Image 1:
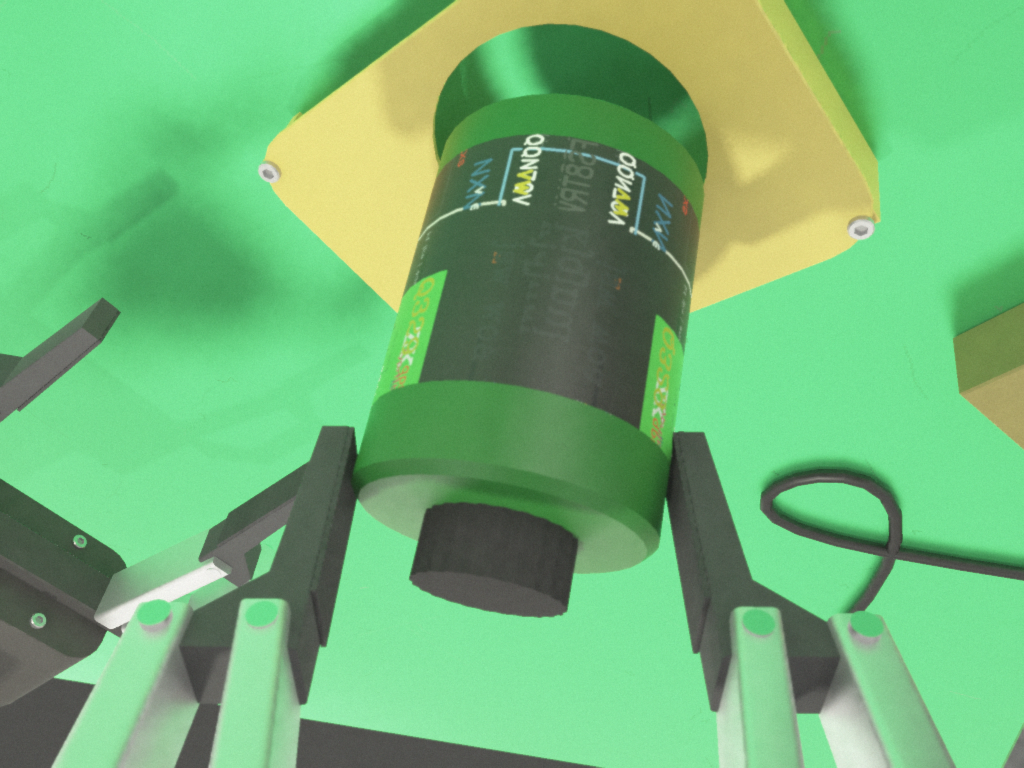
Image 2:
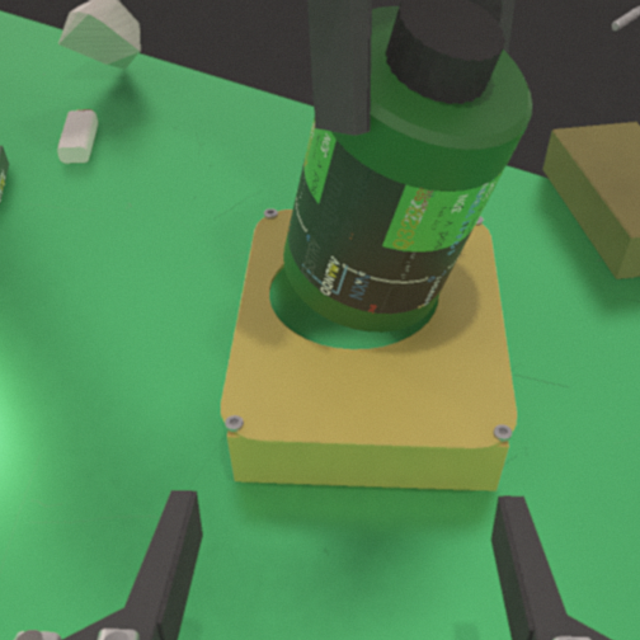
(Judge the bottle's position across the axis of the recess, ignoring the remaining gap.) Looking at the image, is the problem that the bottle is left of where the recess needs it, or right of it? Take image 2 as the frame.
It's right of it.
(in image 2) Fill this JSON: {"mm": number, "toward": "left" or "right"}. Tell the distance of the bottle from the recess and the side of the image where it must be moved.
{"mm": 2.3, "toward": "left"}
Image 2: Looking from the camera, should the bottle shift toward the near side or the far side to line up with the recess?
Near side
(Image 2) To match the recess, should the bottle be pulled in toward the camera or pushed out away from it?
Pulled in
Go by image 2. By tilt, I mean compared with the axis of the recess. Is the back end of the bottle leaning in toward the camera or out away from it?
toward
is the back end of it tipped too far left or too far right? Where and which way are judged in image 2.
right
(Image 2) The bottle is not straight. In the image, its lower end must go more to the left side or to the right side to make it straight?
right
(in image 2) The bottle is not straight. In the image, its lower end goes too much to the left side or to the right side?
left
